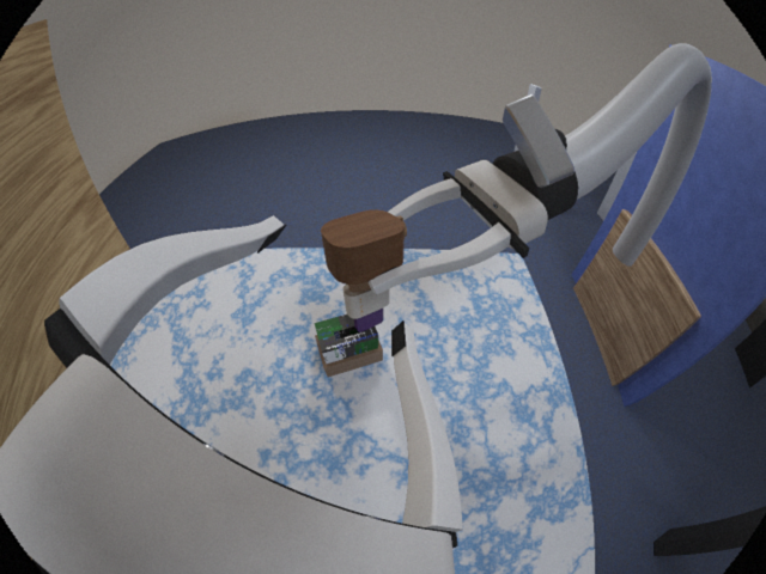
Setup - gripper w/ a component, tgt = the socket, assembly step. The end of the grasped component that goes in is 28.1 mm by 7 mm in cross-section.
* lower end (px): (369, 325)
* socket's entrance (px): (349, 331)
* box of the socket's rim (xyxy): [333, 323, 366, 340]
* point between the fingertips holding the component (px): (359, 262)
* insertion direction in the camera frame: [-0.02, 0.65, 0.76]
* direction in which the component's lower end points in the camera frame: [0.02, 0.76, 0.65]
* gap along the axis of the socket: 3.3 mm
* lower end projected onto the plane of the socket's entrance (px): (369, 327)
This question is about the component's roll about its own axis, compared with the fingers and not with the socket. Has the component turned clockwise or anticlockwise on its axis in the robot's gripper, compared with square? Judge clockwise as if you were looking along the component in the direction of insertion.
anticlockwise
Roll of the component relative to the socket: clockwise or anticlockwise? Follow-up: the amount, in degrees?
10 degrees anticlockwise
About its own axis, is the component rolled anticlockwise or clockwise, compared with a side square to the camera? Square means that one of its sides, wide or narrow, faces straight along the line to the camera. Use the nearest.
anticlockwise
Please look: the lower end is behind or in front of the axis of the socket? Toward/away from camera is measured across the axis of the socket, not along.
behind
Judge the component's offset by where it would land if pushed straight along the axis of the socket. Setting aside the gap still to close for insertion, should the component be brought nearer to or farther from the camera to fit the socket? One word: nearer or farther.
nearer
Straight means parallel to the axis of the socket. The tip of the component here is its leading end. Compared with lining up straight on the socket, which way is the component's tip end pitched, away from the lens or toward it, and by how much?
Toward the lens, 9°
